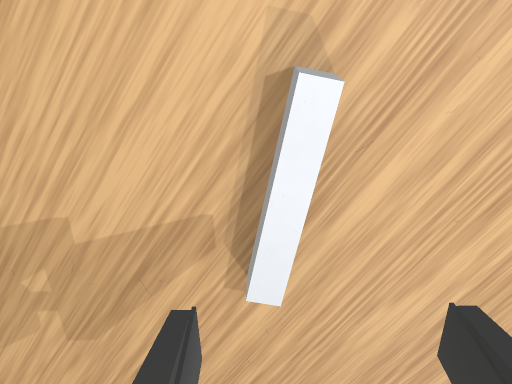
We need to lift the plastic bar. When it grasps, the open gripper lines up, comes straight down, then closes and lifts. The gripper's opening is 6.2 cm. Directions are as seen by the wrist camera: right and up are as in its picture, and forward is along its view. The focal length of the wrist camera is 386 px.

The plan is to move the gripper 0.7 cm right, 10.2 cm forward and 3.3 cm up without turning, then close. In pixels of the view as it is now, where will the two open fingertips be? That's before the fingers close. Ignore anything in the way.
(240, 198) and (360, 196)

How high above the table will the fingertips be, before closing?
0.9 cm

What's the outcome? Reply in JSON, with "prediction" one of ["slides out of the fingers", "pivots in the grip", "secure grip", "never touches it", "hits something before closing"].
{"prediction": "secure grip"}
